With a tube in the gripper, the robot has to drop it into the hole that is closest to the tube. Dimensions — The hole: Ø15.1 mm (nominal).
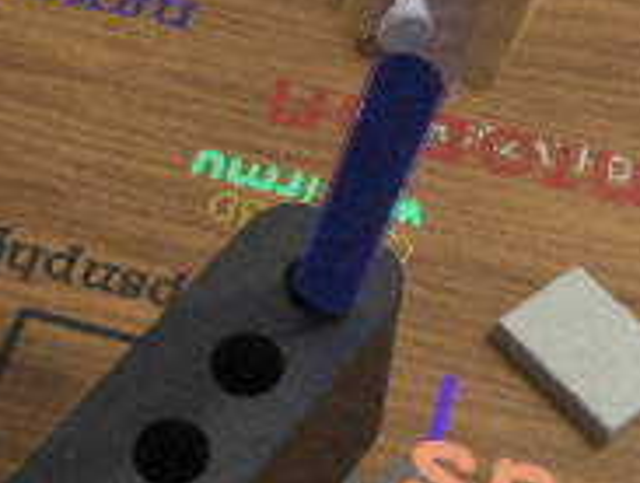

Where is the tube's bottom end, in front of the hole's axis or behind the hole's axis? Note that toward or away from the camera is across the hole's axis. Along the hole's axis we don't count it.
In front

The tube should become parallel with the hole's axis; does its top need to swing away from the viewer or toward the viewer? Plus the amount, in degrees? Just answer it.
2° toward

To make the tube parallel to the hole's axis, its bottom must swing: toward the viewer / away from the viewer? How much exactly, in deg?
2° away

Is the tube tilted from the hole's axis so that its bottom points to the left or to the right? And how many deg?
10° left

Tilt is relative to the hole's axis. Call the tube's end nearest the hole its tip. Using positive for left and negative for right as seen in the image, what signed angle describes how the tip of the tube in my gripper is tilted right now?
10°

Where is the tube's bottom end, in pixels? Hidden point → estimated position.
[327, 286]

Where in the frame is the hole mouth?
[317, 283]

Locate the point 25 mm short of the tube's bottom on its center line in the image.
[357, 212]

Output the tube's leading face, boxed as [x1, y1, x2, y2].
[297, 261, 357, 312]

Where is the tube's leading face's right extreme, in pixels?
[357, 292]

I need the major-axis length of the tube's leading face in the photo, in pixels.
62

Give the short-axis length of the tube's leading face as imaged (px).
49

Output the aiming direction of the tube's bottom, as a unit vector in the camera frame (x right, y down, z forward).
[-0.17, 0.58, 0.80]

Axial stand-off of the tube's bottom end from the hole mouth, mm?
3 mm

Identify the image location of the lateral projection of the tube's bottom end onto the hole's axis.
[318, 273]

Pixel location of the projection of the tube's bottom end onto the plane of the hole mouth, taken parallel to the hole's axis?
[326, 296]
